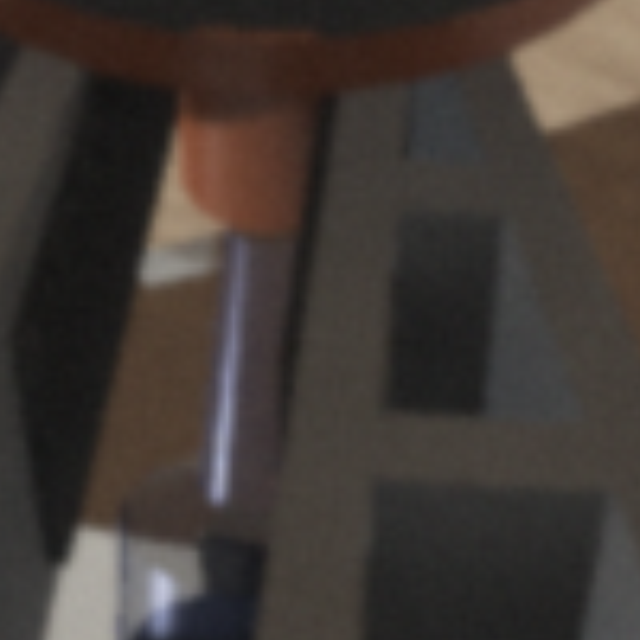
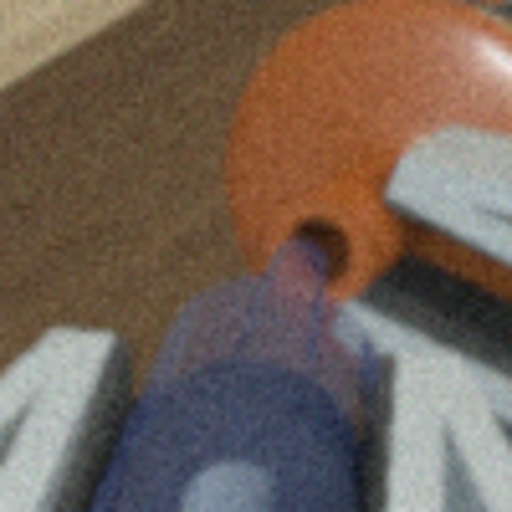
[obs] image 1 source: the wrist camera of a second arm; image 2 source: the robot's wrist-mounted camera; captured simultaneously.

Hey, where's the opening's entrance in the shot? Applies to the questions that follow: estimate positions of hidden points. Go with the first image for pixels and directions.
x=266, y=173
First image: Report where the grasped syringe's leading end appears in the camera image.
x=266, y=227
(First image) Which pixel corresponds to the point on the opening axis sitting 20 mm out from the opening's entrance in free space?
x=268, y=394
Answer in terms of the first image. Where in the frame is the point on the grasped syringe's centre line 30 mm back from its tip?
x=238, y=614
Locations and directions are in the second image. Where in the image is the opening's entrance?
x=318, y=252
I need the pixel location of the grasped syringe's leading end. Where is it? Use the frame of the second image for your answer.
x=298, y=266
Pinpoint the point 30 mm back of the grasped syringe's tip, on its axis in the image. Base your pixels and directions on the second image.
x=256, y=431
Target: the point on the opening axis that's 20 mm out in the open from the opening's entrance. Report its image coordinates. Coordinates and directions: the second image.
x=218, y=321
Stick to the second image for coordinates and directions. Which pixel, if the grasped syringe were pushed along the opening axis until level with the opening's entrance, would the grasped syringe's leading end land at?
x=318, y=252
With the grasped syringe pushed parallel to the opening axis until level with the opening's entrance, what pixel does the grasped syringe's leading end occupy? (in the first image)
x=266, y=173
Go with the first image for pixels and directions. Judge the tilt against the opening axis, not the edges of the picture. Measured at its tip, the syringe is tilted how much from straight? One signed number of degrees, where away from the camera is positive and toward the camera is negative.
+17°
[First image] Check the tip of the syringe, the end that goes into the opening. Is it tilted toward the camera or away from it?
Away from it
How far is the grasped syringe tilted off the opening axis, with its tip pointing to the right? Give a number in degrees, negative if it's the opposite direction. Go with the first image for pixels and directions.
4
